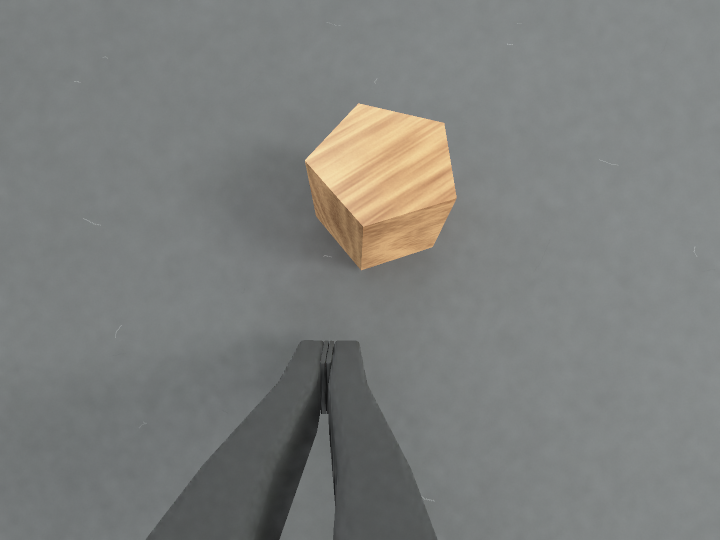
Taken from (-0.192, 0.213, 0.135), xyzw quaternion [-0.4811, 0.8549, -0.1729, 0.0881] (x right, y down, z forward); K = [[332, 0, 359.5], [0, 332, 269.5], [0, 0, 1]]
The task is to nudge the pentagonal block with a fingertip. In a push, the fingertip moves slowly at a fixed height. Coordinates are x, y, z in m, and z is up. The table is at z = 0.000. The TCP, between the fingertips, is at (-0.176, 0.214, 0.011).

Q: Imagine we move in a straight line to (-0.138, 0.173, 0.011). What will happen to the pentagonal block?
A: It slides along with almost no turn.

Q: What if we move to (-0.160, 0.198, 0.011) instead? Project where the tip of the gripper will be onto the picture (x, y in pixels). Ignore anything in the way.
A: (345, 305)

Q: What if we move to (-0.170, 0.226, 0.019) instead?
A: (288, 366)
